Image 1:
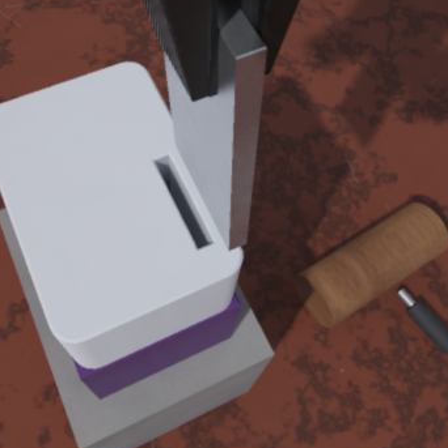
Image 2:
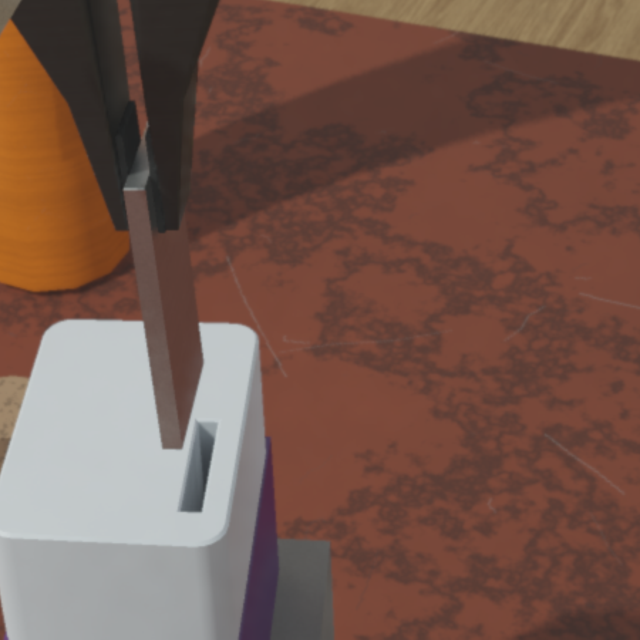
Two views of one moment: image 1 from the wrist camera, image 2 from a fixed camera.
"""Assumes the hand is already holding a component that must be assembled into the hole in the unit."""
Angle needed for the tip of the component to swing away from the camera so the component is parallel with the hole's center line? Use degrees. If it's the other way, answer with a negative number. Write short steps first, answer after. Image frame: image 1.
If it were straight, the component would be seen about 27° from end-on
It's seen about 28° from end-on
Its back end leans 28 - 27 = 1° away from the camera, so its tip points towards the camera
So: 1
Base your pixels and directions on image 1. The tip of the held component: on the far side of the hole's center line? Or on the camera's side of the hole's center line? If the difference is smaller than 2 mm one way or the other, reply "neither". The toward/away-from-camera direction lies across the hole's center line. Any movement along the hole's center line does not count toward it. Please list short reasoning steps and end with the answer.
Image 1: tip at (209, 192), hole at (182, 199)
Image 2: tip at (183, 405), hole at (199, 463)
Let g be the gap along the axis, d the offset away from image 1's camera, and s the offset to the right in image 1
s ≈ 6.1 mm
In image 1 it looks 1.4 mm out along the axis: 0.44 g + 0.9 d - 0.04 s = 1.4
In image 2 it looks 11.6 mm out along the axis: 0.75 g + 0.52 d - 0.41 s = 11.6
Solving: g = 26.5 mm, d = -11.1 mm
So: Camera's side
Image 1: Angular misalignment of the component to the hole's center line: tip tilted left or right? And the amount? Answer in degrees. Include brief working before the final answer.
Tip at (209, 192)
30 mm back along its center line: (206, 109)
If it were straight, that would be at (216, 112)
The difference has a component of 10.5 px left
At about 6.04 px/mm, that's 10.5 / 6.04 = 1.7 mm
Its back end leans asin(1.7 / 30) = 3° that way, so its tip points right
So: Right, 3°
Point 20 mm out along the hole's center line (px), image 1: (183, 161)
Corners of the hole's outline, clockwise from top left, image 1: (153, 159), (168, 153), (214, 241), (197, 248)
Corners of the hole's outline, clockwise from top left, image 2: (197, 419), (218, 420), (201, 511), (179, 510)
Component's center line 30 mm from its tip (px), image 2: (166, 278)
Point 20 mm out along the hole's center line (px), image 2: (193, 390)
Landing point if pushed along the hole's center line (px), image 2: (193, 505)
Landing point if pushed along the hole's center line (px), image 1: (204, 239)
